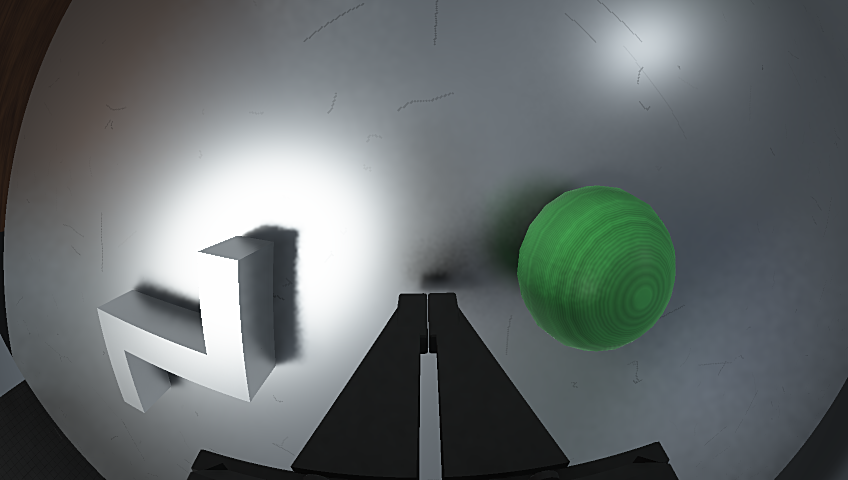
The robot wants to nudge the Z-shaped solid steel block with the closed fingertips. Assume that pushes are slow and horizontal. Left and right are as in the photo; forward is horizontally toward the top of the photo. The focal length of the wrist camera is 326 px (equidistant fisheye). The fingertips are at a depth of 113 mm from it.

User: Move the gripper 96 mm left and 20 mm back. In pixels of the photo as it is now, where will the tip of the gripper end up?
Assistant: (206, 333)

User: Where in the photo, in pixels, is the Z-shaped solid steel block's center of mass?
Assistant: (177, 338)

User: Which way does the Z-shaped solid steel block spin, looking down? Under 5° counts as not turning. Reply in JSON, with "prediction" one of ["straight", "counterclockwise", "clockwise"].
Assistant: {"prediction": "straight"}
